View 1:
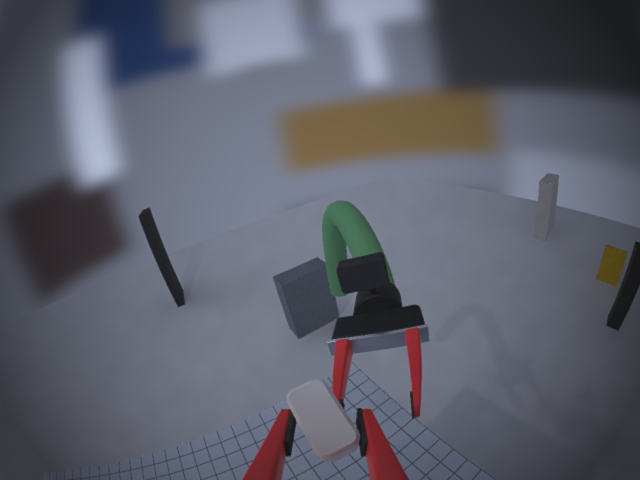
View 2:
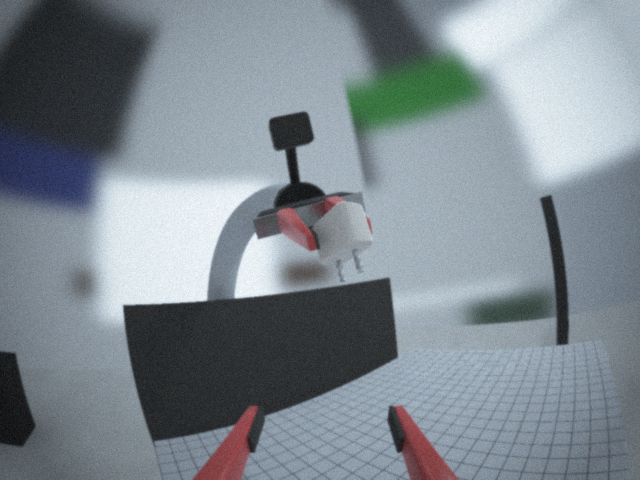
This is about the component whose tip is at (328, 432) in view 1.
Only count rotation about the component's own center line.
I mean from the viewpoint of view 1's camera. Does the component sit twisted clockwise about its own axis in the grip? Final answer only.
no

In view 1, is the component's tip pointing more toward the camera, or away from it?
away

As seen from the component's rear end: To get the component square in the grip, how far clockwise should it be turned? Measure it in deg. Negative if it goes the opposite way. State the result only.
29

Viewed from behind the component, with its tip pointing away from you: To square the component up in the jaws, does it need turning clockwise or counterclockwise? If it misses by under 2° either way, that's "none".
clockwise

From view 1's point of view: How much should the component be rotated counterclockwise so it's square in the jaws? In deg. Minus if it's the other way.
-29
